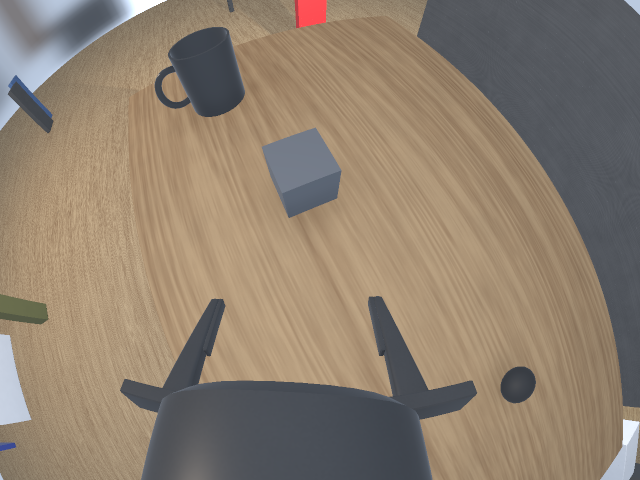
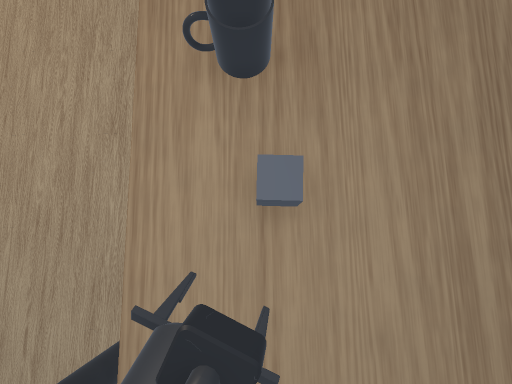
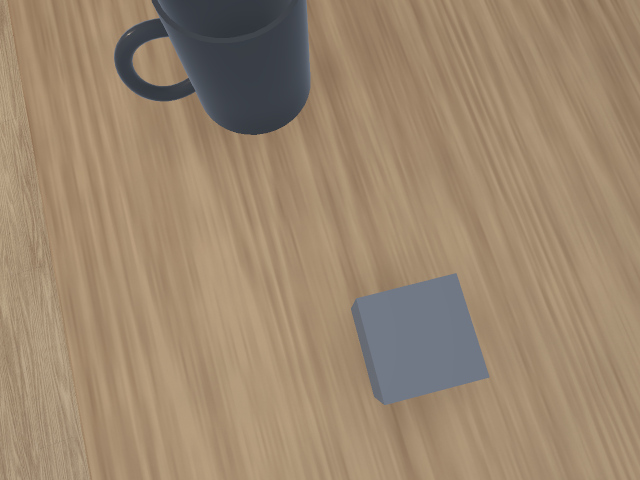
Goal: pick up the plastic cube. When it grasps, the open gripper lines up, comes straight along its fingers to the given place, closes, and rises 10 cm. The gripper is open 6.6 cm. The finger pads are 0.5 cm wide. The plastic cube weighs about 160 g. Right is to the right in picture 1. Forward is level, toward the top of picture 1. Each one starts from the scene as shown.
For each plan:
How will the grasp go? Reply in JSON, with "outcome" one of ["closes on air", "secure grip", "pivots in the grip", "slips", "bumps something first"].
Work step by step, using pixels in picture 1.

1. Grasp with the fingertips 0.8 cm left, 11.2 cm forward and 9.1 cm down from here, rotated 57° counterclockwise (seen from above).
Open fingertips: (277, 211) and (317, 158)
Their height above the table: 4.4 cm
Way in: a finger hits the plastic cube at (333, 158).
Answer: {"outcome": "bumps something first"}

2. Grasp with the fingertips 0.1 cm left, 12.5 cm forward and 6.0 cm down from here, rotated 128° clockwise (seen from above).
Open fingertips: (278, 179) and (327, 129)
Their height above the table: 7.4 cm
Way in: clear.
Between the pads: nothing. They close 2.1 cm to the side of it.
Answer: {"outcome": "closes on air"}
